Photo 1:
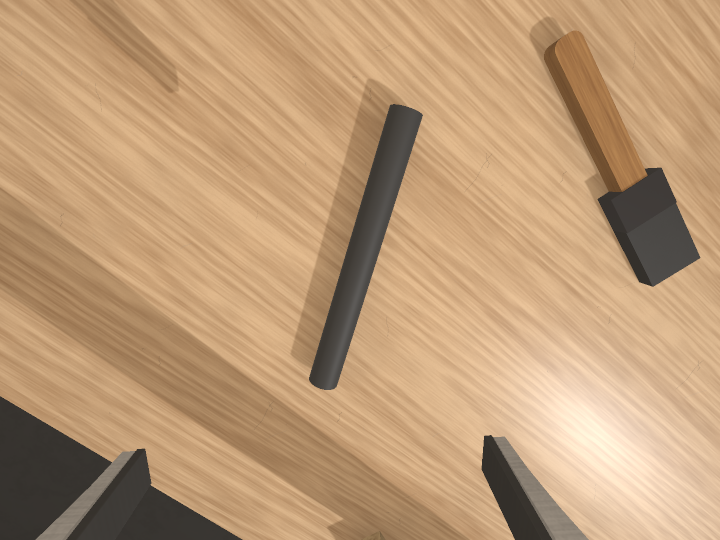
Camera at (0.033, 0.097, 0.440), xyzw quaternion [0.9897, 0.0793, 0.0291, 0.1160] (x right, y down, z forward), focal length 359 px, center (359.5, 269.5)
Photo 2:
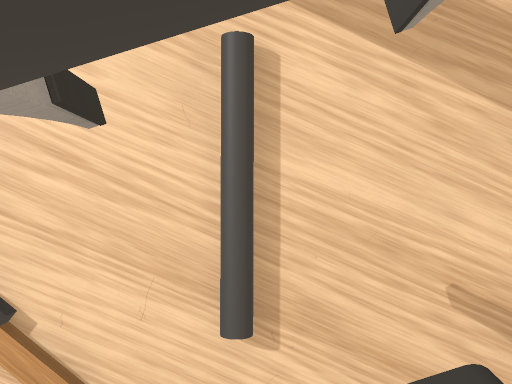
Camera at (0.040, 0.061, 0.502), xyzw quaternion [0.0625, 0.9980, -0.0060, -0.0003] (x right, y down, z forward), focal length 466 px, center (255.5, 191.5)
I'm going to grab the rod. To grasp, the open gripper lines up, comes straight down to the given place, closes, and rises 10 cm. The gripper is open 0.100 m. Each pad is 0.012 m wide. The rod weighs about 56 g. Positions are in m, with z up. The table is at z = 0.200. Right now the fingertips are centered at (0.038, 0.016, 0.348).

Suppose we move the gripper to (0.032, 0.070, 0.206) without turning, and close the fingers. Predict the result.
It's held firmly, and lifts cleanly.

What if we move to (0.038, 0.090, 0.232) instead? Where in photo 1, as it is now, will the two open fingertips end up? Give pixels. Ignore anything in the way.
(262, 199) and (438, 196)
